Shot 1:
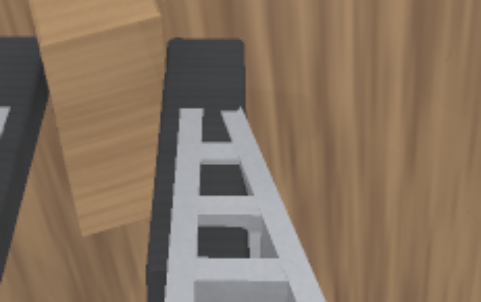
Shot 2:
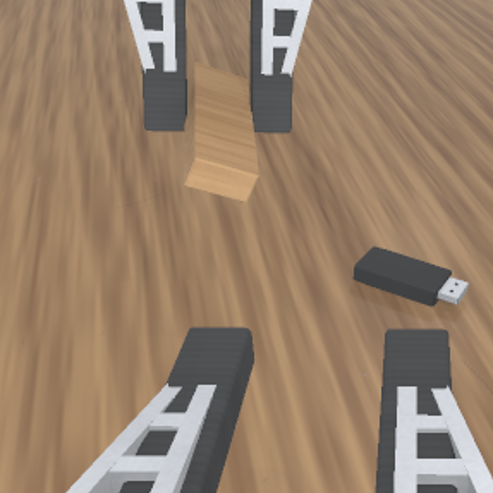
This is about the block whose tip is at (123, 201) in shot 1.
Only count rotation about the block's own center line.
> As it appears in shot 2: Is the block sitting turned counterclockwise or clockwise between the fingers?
Clockwise
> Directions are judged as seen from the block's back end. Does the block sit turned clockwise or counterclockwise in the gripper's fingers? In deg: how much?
Counterclockwise, 19°
